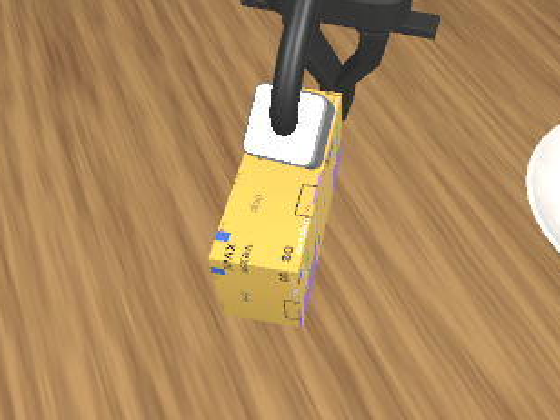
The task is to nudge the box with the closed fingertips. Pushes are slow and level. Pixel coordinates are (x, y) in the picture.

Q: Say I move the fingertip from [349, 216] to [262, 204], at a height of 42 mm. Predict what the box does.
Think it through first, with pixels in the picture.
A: In the picture, it goes mostly left.
The center of mass is at [284, 200]. Projected to the push's height, it's at [283, 186].
The push's line passes below the center of mass.
Pushing left, below the center of mass, turns it clockwise.
Answer: It slides, and turns clockwise by about 25° (seen from above).
